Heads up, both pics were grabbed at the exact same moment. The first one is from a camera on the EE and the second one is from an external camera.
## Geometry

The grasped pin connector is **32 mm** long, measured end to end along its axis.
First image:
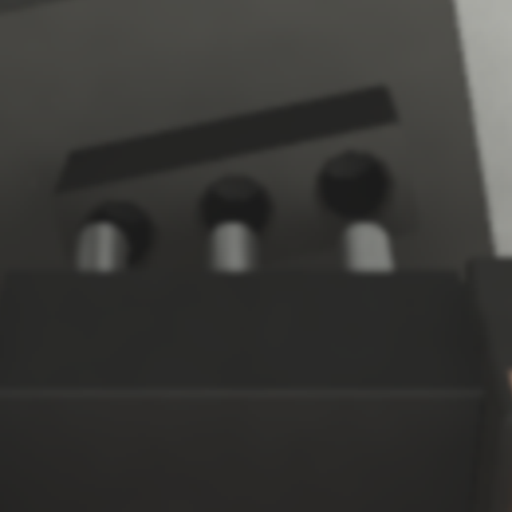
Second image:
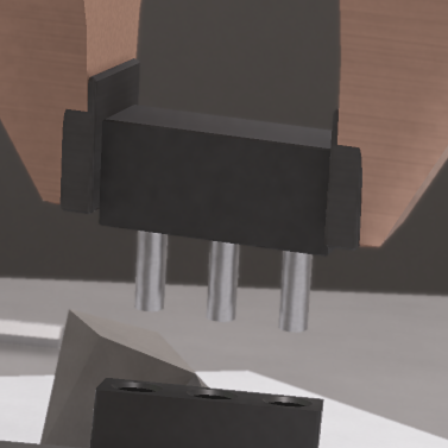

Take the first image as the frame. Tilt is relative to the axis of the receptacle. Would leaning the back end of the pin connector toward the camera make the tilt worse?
No
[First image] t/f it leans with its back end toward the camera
false
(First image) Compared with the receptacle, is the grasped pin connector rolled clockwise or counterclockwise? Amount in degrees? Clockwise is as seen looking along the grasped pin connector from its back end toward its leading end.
Clockwise, 12°
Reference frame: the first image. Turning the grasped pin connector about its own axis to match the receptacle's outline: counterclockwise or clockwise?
Counterclockwise
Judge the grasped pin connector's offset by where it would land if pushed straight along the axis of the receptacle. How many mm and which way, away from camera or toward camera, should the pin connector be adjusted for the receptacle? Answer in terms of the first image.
1.1 mm away from the camera.
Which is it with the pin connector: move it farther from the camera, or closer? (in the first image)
Move it farther from the camera, 1.1 mm.
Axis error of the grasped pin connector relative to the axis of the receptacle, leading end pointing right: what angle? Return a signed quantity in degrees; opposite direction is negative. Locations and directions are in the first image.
-1
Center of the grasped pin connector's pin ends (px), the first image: [232, 246]
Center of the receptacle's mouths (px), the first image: [235, 214]
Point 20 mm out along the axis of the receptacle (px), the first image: [234, 288]
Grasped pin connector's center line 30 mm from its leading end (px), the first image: [232, 449]
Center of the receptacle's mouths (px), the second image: [212, 394]
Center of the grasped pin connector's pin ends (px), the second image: [220, 317]
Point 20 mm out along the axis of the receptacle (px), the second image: [224, 271]
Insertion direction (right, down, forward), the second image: [-0.11, 0.99, 0.07]
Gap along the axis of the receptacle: 12.4 mm
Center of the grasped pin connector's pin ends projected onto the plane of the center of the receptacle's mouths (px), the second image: [213, 393]
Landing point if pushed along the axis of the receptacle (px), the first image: [233, 203]
